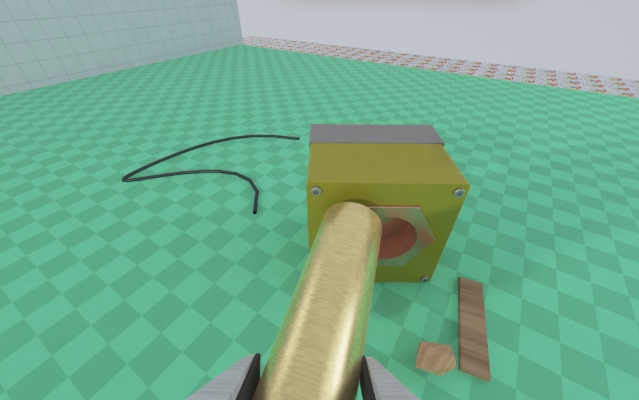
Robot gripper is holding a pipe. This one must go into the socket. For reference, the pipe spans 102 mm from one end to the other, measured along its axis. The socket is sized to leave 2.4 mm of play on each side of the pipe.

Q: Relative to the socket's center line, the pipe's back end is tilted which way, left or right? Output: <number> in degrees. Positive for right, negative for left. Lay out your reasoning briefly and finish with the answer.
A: Tip at (352, 224)
50 mm back along its center line: (330, 304)
If it were straight, that would be at (360, 307)
The difference has a component of 29.4 px left
At about 2.3 px/mm, that's 29.4 / 2.3 = 12.8 mm
Its back end leans asin(12.8 / 50) = 15° that way, so its tip points right
Answer: -15
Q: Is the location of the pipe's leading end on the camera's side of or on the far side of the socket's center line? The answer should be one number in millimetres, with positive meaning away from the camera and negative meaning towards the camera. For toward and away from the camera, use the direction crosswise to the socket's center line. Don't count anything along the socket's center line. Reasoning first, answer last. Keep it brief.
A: Tip at (352, 224), socket at (385, 239)
Gap along the axis ≈ 6.0 mm
Pushed straight in, it lands at (351, 217)
Its miss has a component of 26.9 px towards the camera
Scale that way ≈ 1.16 px/mm
Offset = 26.9 / 1.16 = 23.2 mm
Answer: -23.2
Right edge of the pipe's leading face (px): (382, 225)
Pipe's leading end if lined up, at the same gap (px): (387, 247)
